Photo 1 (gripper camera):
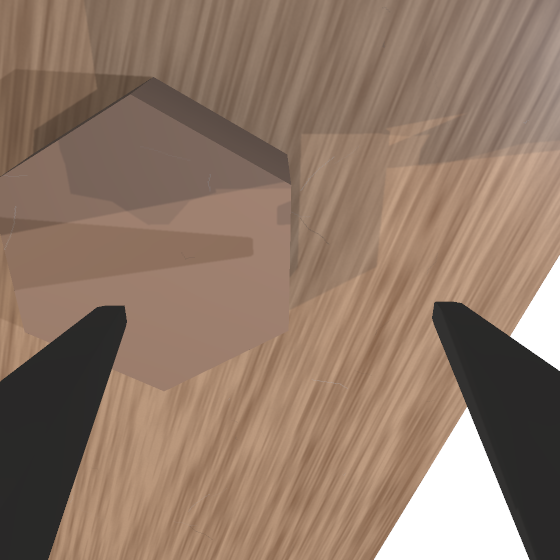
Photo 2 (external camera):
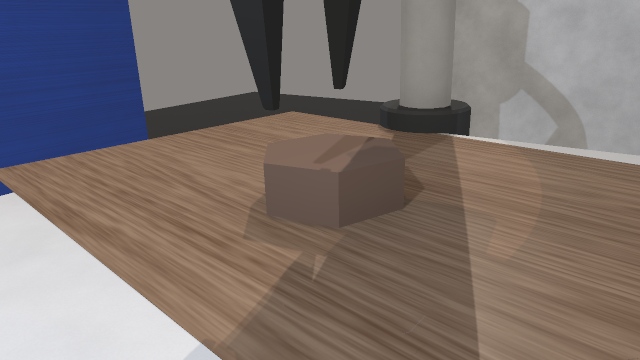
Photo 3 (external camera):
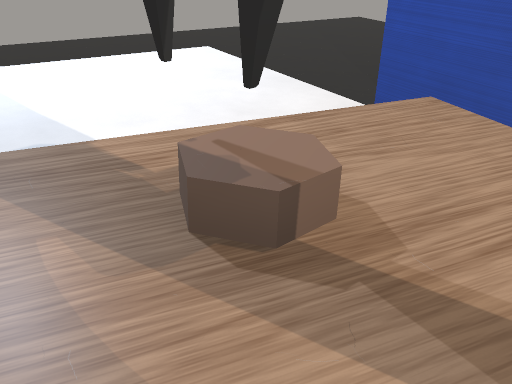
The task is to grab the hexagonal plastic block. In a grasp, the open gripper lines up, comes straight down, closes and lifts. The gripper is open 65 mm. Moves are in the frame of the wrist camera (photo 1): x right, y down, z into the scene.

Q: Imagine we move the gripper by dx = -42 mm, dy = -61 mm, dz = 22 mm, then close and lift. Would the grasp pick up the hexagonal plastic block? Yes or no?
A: No
